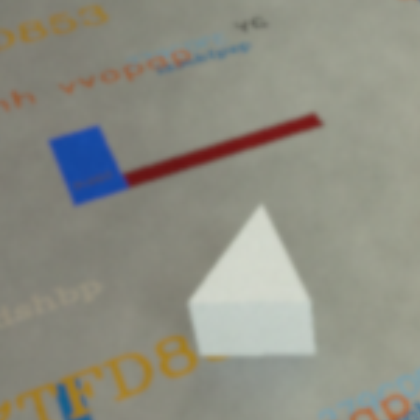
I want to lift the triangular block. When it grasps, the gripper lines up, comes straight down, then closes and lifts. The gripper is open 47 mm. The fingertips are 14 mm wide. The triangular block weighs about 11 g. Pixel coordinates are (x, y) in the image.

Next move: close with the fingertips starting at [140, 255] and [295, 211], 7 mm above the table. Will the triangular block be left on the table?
Yes
